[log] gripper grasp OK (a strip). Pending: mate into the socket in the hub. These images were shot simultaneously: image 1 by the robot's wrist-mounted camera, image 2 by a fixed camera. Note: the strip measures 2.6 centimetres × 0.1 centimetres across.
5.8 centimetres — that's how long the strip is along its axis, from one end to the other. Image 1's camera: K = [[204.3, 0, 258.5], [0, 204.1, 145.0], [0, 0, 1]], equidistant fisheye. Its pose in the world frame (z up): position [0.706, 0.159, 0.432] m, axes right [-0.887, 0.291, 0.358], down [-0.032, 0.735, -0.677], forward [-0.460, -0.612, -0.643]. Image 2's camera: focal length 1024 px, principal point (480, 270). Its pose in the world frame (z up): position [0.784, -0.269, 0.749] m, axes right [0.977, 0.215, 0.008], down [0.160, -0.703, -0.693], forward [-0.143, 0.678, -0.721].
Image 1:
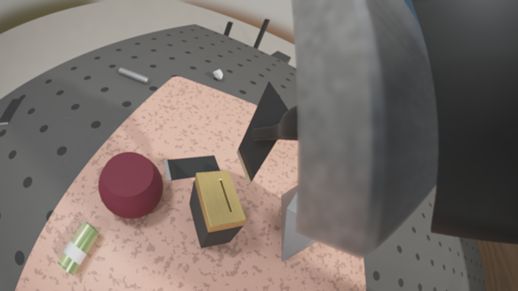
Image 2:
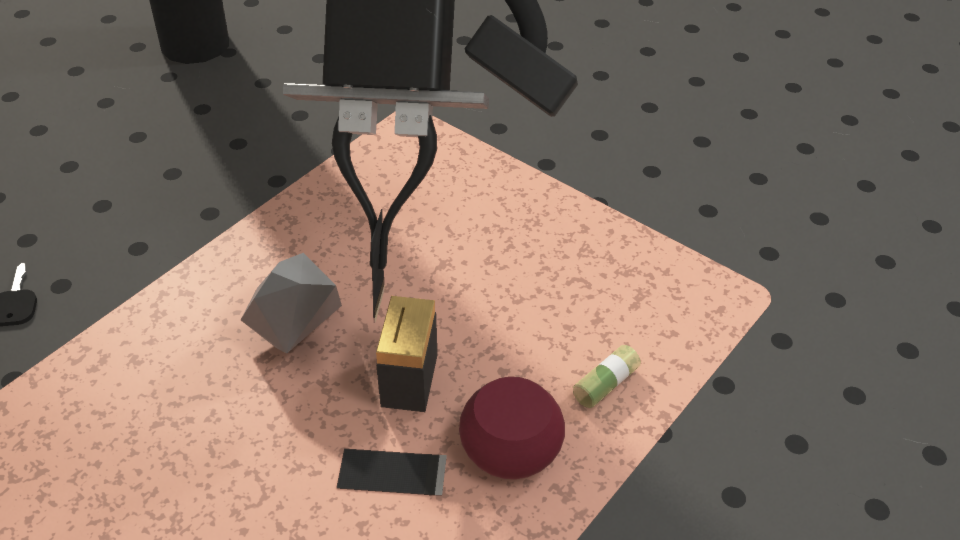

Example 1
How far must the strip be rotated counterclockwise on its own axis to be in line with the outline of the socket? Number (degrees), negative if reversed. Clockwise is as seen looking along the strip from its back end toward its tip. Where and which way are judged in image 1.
0
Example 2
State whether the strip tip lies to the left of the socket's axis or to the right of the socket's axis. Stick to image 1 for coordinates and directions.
right
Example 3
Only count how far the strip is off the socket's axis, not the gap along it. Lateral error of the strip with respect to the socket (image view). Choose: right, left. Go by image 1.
Right
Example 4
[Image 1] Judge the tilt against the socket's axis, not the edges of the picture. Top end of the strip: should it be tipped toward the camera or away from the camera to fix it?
away
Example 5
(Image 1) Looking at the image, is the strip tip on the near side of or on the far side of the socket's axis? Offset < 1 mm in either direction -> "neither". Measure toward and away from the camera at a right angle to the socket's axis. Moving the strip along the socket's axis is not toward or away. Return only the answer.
far side
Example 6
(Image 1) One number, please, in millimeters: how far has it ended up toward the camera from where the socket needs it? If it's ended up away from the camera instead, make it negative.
-10.9 mm
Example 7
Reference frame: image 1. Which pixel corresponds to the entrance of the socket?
(225, 195)
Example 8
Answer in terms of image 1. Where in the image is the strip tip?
(242, 167)
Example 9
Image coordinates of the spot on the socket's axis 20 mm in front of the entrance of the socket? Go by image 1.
(233, 179)
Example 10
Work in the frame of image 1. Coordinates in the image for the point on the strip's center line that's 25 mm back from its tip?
(255, 143)
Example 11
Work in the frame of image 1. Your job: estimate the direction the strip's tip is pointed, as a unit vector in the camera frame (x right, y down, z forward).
[-0.35, 0.64, 0.69]
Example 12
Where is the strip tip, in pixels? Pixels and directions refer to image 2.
(379, 305)
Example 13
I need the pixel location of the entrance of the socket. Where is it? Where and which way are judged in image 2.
(399, 324)
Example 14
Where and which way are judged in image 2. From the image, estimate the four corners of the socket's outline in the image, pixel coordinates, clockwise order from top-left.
(402, 306), (404, 307), (395, 342), (393, 342)
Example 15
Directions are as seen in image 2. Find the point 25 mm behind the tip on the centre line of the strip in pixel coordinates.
(378, 272)
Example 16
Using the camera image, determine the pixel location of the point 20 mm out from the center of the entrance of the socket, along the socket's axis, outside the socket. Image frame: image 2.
(397, 300)
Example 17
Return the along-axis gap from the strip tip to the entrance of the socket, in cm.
2.20
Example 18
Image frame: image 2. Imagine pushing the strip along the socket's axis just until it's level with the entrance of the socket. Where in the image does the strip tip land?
(381, 332)
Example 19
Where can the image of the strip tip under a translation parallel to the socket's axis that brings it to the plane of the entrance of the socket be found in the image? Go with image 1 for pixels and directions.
(233, 185)
